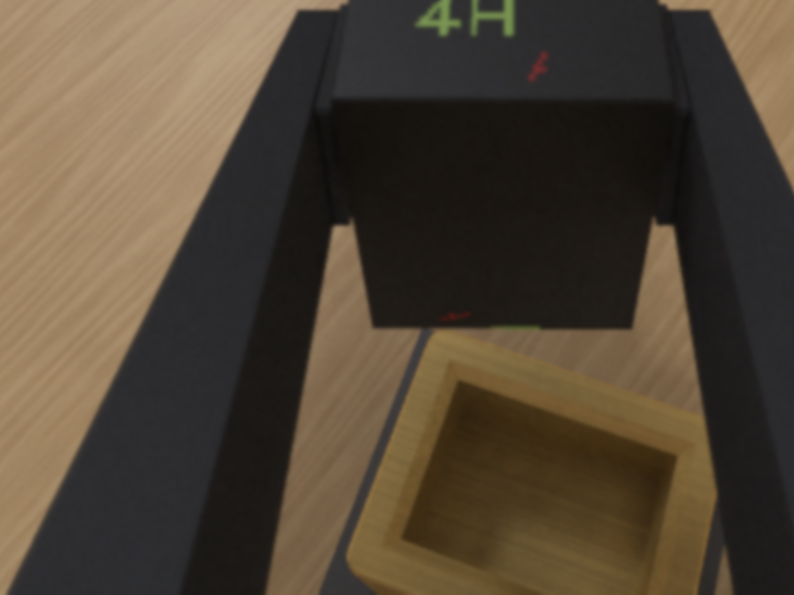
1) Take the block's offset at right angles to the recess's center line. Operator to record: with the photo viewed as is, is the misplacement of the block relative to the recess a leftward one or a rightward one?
Leftward
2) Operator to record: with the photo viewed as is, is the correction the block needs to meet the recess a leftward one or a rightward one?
Rightward
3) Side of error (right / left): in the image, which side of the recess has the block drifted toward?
Left
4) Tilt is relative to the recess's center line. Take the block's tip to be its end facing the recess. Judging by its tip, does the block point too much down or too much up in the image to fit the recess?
down
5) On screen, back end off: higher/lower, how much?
Higher, 11°
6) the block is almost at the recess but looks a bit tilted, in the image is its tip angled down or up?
its tip is angled down.
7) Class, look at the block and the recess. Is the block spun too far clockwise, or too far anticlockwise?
anticlockwise
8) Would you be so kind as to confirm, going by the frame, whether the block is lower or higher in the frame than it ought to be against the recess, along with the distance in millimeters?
Higher, 20.8 mm
